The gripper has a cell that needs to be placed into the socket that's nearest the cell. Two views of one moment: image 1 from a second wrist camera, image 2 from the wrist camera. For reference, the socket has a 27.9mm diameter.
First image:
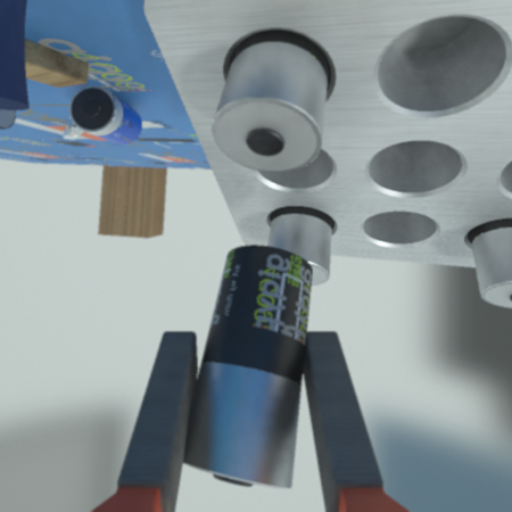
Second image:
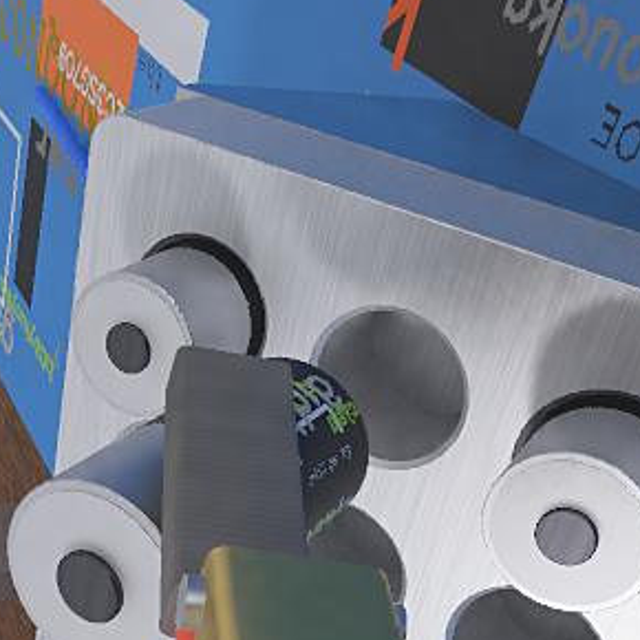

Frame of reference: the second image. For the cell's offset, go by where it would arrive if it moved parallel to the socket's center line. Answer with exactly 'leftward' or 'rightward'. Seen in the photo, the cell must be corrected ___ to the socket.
rightward
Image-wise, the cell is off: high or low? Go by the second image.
High
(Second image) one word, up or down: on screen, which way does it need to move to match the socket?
down
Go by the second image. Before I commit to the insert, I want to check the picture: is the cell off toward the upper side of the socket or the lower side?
It's off toward the upper side in the picture.
